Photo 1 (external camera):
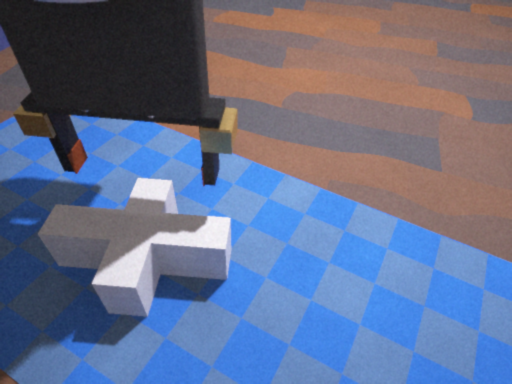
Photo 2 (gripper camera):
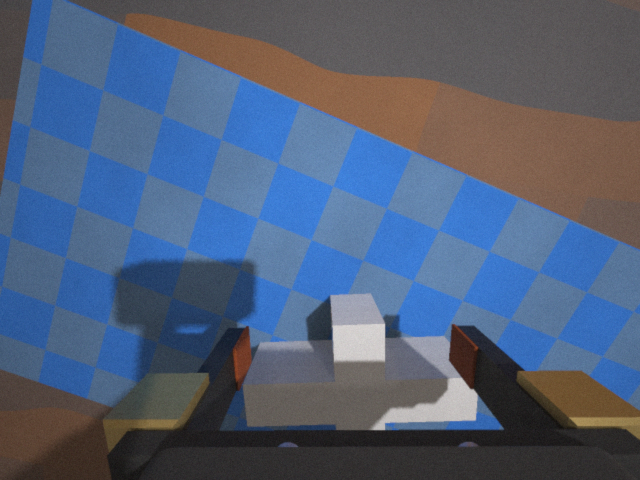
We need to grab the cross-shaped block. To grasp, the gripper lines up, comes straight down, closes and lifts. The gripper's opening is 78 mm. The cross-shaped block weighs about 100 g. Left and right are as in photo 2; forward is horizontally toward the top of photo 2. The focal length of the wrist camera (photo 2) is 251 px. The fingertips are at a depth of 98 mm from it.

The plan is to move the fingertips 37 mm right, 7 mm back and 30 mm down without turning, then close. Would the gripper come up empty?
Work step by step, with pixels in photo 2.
Open fingertips: (339, 323) and (492, 321)
Their height above the table: 11 mm
Way in: a finger hits the cross-shaped block at (340, 363).
Answer: Yes

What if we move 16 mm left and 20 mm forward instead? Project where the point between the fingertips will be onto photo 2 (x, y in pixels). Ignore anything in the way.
(308, 294)

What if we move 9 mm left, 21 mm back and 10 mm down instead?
(325, 372)

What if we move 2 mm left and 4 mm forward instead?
(343, 332)
